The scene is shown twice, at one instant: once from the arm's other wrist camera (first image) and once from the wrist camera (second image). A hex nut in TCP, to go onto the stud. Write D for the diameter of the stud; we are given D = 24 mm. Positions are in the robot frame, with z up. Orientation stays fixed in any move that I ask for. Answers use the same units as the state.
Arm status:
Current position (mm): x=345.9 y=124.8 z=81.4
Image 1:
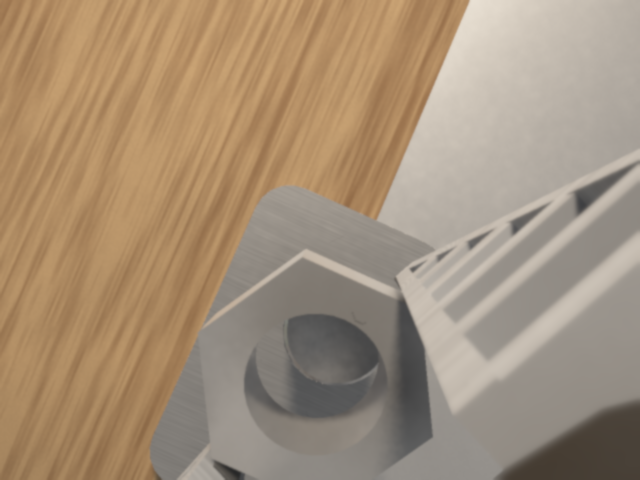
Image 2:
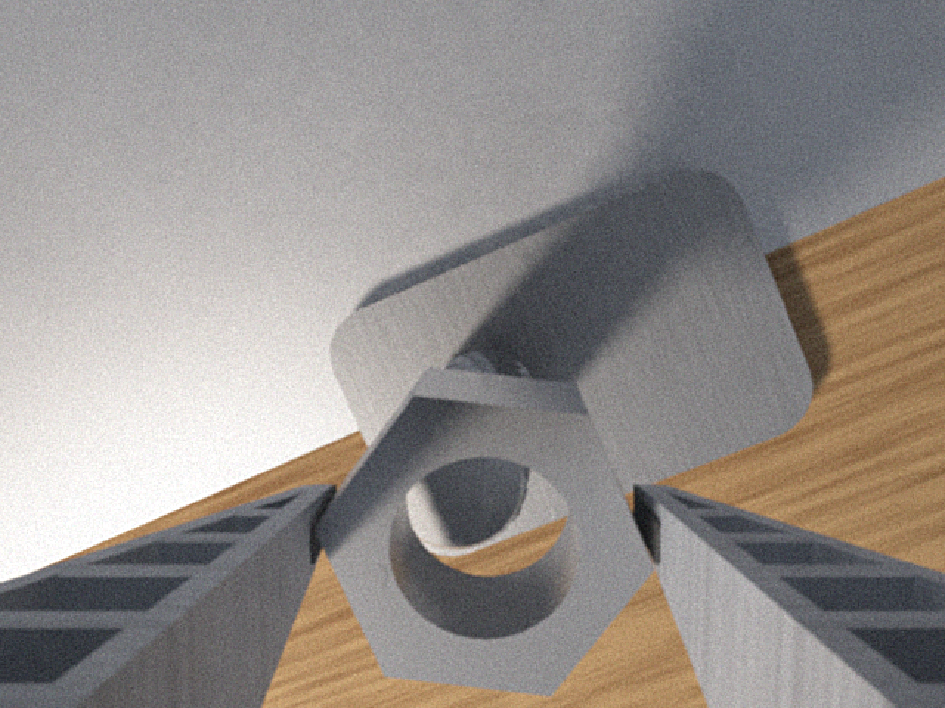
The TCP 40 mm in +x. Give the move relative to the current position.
x=40.0 y=0.0 z=0.0
